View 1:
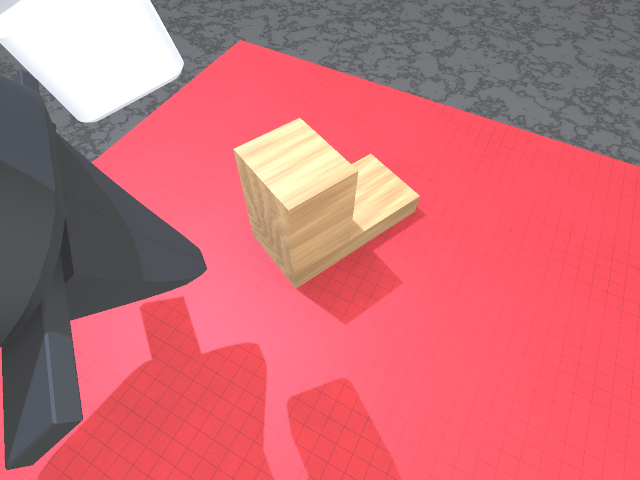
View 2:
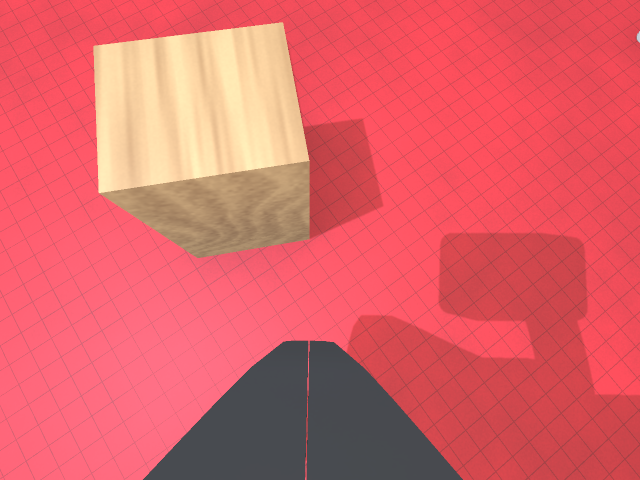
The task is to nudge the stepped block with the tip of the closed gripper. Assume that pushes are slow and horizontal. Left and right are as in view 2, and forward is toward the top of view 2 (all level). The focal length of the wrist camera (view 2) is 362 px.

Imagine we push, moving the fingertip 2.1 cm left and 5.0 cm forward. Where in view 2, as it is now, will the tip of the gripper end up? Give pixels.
(231, 153)

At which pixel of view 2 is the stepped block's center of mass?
(230, 147)

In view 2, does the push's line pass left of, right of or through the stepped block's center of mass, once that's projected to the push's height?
Through it

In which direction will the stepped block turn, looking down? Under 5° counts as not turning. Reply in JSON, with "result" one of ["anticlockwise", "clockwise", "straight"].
{"result": "straight"}

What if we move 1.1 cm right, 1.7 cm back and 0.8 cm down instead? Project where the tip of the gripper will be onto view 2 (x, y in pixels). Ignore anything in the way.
(352, 418)
